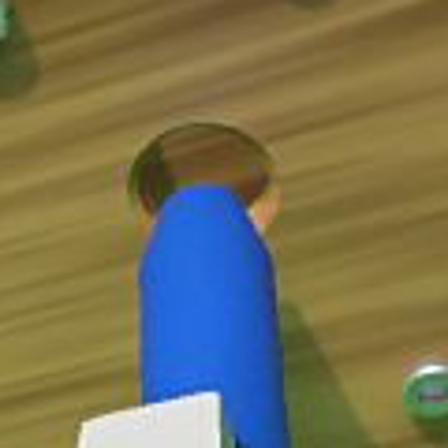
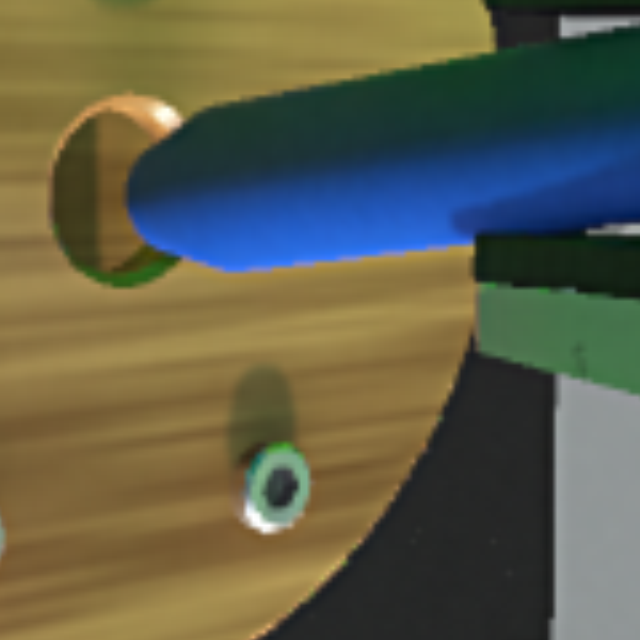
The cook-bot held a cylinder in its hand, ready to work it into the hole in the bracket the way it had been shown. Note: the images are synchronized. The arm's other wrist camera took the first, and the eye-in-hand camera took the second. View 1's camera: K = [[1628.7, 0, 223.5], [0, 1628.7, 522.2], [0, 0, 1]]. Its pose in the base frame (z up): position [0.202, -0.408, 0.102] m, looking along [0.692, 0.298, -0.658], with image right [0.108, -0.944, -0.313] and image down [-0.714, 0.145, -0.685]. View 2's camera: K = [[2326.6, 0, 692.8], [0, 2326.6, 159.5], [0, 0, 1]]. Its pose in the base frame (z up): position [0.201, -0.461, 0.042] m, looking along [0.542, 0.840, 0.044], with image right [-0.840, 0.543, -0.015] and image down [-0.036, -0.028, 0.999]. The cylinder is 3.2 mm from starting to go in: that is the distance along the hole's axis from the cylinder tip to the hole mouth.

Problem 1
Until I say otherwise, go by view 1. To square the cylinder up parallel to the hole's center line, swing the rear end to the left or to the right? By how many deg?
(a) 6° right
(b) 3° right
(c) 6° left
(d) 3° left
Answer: d
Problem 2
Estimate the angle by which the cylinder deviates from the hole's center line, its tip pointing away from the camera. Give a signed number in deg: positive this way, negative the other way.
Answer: -8
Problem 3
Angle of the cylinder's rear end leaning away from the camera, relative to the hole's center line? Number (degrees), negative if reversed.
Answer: 8
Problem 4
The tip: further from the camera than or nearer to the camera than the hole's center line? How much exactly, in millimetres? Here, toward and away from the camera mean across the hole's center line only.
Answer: Nearer, 0.1 mm
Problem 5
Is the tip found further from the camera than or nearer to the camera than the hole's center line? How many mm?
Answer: Nearer, 0.1 mm
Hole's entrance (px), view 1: (204, 191)
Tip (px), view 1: (203, 218)
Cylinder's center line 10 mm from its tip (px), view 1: (209, 334)
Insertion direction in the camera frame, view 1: [0.00, -0.69, 0.72]
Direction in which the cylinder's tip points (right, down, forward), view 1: [-0.05, -0.79, 0.62]
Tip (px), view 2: (169, 197)
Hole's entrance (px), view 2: (128, 191)
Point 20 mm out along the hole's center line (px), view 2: (409, 213)
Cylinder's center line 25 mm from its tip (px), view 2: (542, 139)
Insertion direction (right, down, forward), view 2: [-0.77, -0.04, 0.63]
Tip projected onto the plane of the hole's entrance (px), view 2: (128, 194)
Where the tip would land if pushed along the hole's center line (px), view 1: (203, 189)
